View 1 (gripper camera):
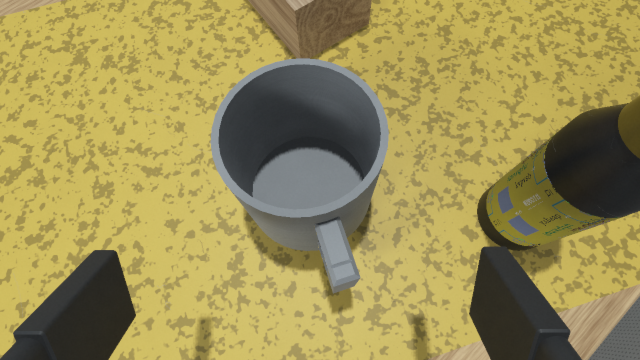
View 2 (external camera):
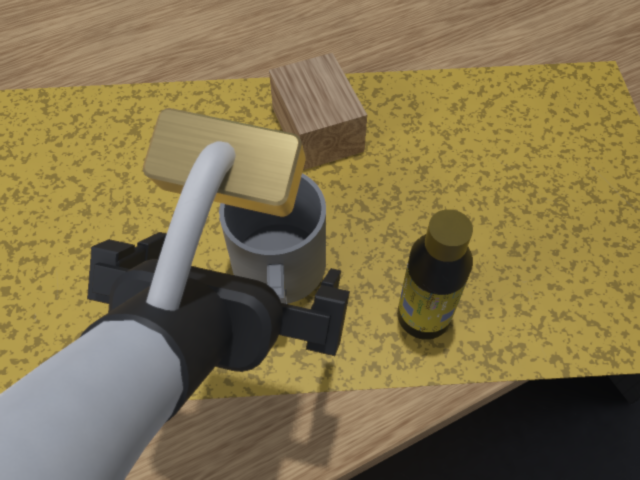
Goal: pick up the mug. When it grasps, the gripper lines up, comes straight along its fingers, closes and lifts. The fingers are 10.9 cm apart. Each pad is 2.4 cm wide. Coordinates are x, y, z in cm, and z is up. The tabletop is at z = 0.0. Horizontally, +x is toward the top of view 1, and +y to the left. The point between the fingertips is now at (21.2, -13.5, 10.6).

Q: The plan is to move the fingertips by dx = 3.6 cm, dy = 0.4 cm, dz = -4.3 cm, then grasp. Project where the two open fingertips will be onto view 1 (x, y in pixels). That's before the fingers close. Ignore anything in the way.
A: (182, 210) and (419, 207)

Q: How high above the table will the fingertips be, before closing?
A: 6.3 cm

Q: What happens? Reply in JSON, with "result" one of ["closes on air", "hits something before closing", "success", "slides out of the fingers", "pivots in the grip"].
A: {"result": "success"}
